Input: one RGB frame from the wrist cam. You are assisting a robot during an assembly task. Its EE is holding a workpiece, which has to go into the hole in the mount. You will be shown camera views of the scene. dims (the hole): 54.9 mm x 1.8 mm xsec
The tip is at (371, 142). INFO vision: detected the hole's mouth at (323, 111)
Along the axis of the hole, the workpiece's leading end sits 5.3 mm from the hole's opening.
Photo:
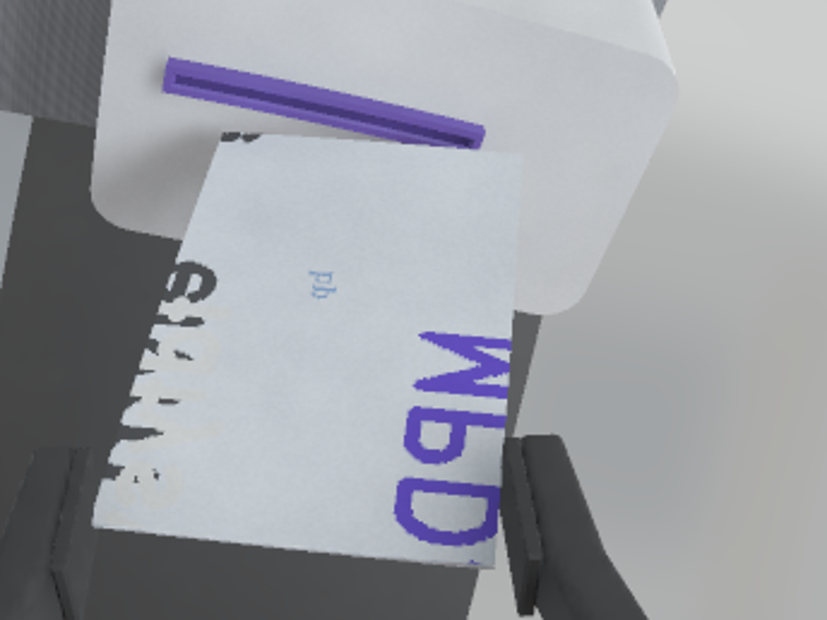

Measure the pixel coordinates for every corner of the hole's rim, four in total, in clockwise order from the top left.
(178, 77), (468, 140), (465, 148), (177, 85)
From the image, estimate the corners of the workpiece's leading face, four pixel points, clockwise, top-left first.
(230, 131), (515, 153), (514, 157), (231, 135)
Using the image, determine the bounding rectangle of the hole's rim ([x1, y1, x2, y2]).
[177, 77, 468, 148]
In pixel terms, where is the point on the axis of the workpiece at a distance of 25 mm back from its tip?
(351, 234)
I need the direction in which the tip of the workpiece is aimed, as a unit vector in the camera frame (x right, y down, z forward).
[0.11, -0.80, 0.59]
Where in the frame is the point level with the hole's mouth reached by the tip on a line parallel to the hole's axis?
(372, 126)
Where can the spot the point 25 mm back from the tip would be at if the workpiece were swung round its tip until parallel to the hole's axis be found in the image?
(364, 227)
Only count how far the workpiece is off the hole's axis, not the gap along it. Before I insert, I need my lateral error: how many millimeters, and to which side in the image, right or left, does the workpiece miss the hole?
9.2 mm, right
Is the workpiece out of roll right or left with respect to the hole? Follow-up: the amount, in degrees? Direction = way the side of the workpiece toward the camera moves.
Left, 13°
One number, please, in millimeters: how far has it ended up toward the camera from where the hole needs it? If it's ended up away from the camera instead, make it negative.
-2.2 mm
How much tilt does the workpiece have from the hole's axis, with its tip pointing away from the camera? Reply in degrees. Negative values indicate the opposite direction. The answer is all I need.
-4
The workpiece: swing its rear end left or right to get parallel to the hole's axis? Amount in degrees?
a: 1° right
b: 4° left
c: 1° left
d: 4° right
d
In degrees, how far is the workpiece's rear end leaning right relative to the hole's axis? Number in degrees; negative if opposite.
-4
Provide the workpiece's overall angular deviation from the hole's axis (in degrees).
6°
